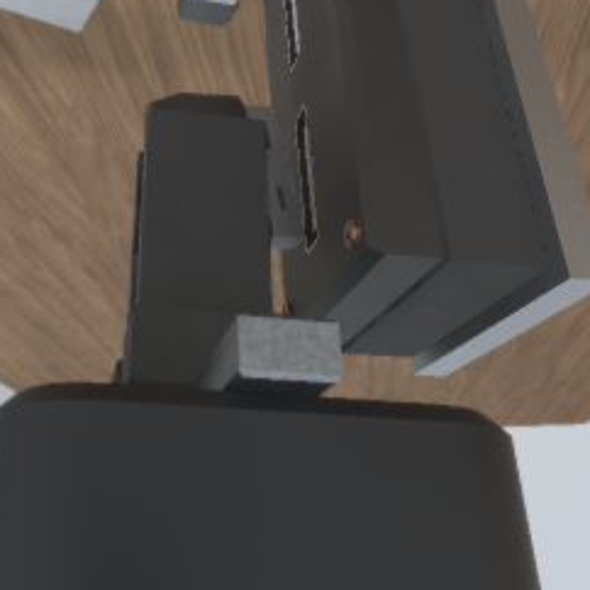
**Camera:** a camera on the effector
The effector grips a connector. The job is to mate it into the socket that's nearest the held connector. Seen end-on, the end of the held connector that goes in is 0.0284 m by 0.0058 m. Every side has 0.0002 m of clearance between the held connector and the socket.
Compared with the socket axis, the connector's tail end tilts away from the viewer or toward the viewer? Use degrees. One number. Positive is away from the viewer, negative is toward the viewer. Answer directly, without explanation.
-11.5
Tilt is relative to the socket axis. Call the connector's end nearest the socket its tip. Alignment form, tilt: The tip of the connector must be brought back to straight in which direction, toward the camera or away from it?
The tip must be brought back 11.5° toward the camera.
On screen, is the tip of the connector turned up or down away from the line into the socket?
up
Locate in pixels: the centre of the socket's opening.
[305, 176]
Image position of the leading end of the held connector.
[283, 175]
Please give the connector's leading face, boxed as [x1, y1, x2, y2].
[262, 104, 307, 250]
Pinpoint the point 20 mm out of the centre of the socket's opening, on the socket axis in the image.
[203, 168]
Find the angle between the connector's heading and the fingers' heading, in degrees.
79.9°
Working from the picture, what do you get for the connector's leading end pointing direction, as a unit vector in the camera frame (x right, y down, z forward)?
[0.94, 0.02, 0.33]
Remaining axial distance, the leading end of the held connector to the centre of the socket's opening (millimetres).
4.8 mm
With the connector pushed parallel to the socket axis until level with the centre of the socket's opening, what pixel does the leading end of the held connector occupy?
[307, 177]
